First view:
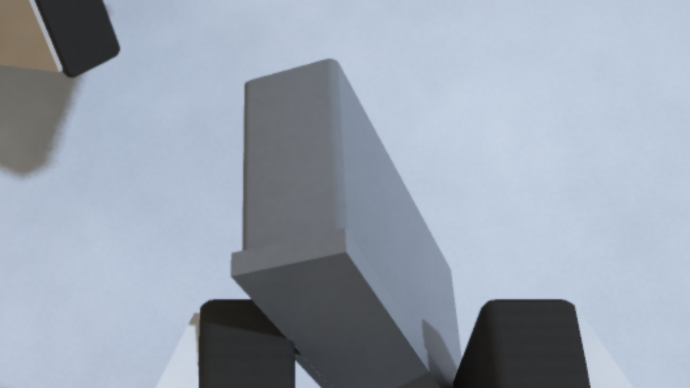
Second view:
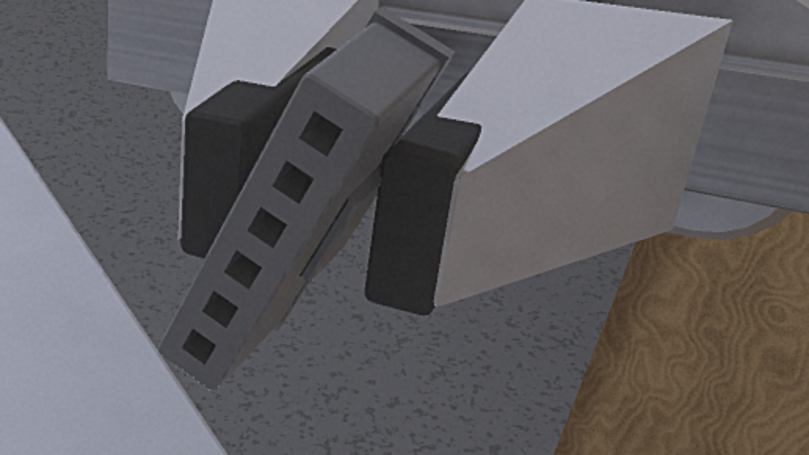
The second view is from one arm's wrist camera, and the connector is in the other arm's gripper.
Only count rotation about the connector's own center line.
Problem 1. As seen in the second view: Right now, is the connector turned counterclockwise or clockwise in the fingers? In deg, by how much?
Clockwise, 23°
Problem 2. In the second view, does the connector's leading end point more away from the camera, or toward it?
Toward
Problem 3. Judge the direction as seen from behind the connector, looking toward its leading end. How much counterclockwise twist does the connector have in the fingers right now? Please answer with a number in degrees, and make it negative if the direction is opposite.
23
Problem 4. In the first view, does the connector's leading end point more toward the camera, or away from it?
Away
